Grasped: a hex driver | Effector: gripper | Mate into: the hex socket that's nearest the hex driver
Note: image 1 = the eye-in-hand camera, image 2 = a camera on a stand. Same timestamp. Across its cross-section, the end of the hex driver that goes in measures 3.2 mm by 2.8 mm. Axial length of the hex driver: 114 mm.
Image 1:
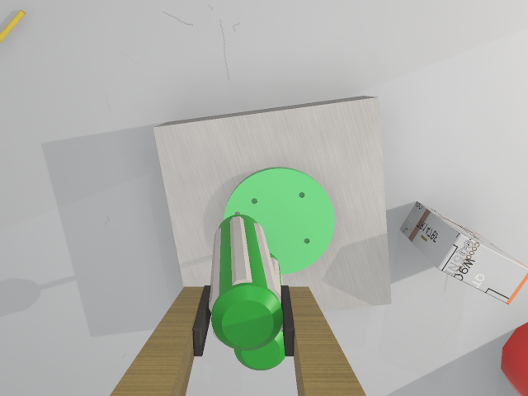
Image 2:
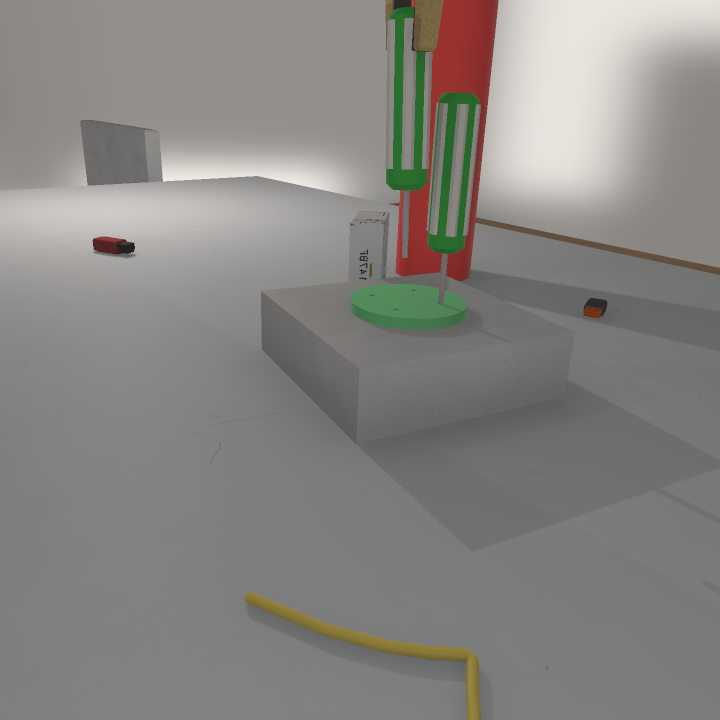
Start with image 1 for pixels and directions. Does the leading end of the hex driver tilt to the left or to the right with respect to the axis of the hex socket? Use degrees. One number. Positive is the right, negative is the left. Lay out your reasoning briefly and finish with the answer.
Leading end at [237, 214]
50 mm back along its center line: [240, 246]
If it were straight, that would be at [231, 247]
The difference has a component of 9.3 px to the right
At about 2.41 px/mm, that's 9.3 / 2.41 = 3.9 mm
Its back end leans asin(3.9 / 50) = 4° that way, so its leading end points to the left
Answer: -4
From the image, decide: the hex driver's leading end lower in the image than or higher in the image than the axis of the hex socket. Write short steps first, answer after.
Leading end at [237, 214], hex socket at [254, 201]
Gap along the axis ≈ 30.6 mm
Pushed straight in, it lands at [239, 199]
Its miss has a component of 1.5 px toward the top of the picture
Scale that way ≈ 1.64 px/mm
Offset = 1.5 / 1.64 = 0.9 mm
Answer: higher
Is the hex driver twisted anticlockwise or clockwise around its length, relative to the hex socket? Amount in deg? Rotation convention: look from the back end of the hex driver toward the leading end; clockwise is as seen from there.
Unclear from this view: somewhere between 33° clockwise and 10° anticlockwise. A closer look or another angle would help.
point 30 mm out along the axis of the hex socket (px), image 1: [253, 215]
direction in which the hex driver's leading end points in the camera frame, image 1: [-0.08, -0.24, 0.97]
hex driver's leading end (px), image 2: [404, 257]
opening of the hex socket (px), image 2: [396, 309]
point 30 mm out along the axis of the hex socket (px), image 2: [399, 254]
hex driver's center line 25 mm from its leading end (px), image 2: [406, 207]
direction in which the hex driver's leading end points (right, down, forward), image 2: [0.00, 0.95, 0.32]
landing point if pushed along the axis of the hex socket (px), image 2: [401, 314]
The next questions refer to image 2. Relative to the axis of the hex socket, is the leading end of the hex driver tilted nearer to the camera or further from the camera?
nearer
